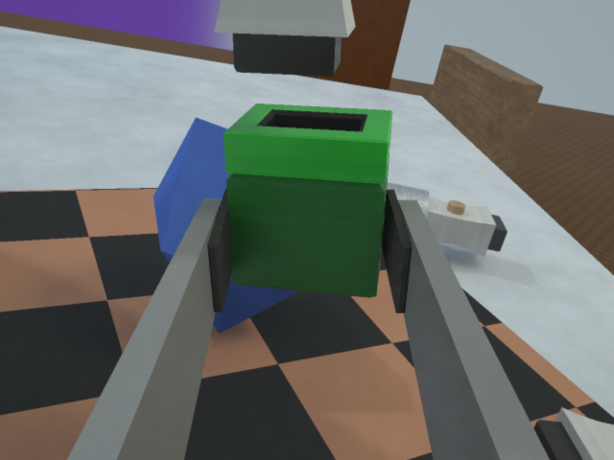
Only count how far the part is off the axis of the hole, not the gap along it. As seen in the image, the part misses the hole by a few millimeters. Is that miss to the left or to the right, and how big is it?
To the left, 5.8 mm
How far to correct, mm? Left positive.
-5.8 mm
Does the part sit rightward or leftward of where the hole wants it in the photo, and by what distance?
Leftward, 5.8 mm
